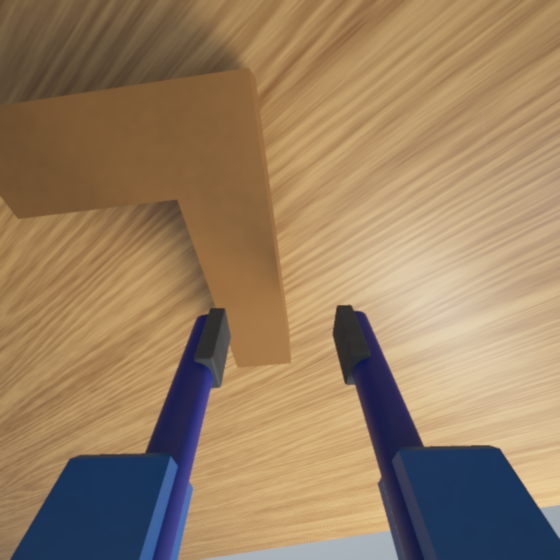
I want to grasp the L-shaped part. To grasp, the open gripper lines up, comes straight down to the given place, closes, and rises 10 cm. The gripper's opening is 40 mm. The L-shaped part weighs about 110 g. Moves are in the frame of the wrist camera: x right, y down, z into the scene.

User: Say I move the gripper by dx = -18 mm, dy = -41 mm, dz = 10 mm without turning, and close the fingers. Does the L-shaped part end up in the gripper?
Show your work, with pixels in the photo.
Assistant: Open fingertips: [190, 221] and [285, 219]
Their height above the table: 5 mm
Way in: clear.
The fingers overlap it by 19 mm from their tips.
Width at the pads: 29 mm
Once gripped, the pads press on it about 5° from head-on.
Weight: about 110 g
Center of mass: [204, 230], 13 mm horizontally from the middle of where it's gripped
The pads can hold that.
Answer: Yes.

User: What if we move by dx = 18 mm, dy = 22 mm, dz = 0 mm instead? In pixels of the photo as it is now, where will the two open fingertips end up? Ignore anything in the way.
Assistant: [277, 382] and [382, 379]

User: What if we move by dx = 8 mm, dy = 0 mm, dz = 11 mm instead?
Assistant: [253, 318] and [347, 316]
